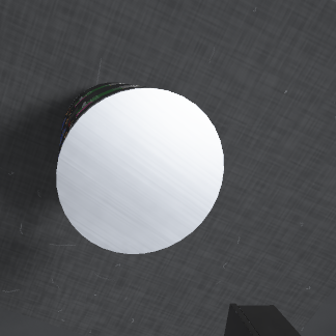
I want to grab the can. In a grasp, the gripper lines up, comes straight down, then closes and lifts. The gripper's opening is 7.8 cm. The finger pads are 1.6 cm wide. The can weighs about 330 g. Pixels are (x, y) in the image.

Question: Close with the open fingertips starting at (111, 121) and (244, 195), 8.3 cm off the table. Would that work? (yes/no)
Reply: no
